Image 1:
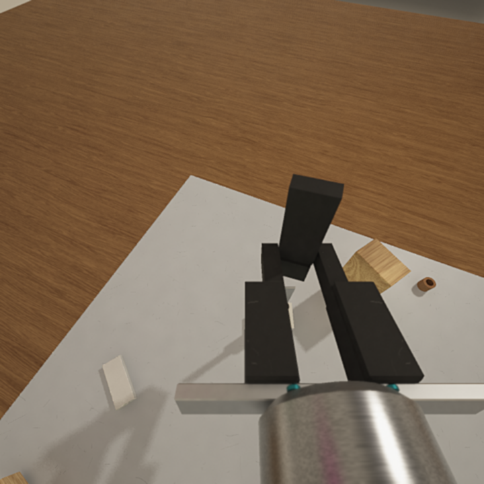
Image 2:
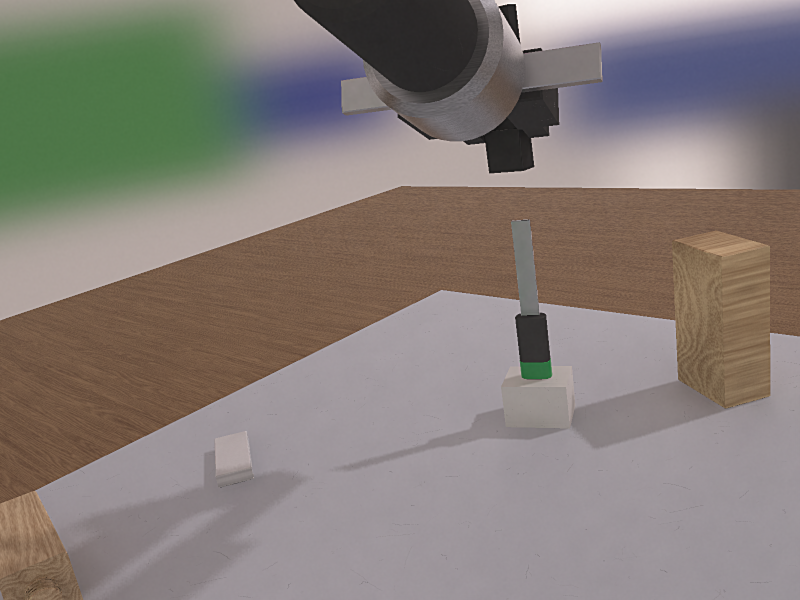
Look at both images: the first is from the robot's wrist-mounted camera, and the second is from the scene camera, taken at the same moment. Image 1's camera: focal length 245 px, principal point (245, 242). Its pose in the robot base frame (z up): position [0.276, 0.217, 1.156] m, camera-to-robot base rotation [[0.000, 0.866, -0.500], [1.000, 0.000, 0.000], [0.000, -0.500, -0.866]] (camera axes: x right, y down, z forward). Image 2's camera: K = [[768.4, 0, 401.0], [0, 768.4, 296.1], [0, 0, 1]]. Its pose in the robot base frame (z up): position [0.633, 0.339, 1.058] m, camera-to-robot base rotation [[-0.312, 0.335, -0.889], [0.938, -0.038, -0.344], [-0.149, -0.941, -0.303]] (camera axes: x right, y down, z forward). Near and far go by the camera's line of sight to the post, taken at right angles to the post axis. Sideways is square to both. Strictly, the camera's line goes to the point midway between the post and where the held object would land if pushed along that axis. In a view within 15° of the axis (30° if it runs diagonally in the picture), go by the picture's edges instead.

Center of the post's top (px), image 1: (289, 287)
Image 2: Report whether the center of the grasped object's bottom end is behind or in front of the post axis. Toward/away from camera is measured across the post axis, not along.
Behind
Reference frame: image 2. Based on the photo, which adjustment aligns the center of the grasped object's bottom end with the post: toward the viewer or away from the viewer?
Toward
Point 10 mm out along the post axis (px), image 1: (291, 283)
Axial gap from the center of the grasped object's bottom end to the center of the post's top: 28.4 mm
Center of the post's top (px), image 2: (520, 220)
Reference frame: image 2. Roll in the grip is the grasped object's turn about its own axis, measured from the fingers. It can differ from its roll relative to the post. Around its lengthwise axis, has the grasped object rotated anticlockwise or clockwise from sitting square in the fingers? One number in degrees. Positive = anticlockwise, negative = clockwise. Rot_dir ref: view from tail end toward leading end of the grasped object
-18
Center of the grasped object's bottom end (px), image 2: (511, 170)
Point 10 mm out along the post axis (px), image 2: (518, 203)
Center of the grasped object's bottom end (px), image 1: (290, 270)
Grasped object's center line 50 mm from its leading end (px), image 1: (302, 232)
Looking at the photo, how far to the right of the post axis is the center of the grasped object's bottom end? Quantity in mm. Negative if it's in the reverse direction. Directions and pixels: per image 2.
-2.0
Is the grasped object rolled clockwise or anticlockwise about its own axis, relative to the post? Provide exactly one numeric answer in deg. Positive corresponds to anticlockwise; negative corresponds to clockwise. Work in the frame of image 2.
-18
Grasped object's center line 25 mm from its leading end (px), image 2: (506, 125)
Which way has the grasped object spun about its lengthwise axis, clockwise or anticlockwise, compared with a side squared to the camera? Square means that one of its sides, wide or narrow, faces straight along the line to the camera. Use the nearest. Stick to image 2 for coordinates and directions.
Clockwise
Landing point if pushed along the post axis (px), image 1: (285, 283)
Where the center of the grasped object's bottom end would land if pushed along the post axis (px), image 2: (516, 219)
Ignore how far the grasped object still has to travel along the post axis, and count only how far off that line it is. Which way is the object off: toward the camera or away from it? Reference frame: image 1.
Away from the camera, 1.9 mm.
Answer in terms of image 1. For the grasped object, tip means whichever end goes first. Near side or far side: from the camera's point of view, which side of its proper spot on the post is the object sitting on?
Far side
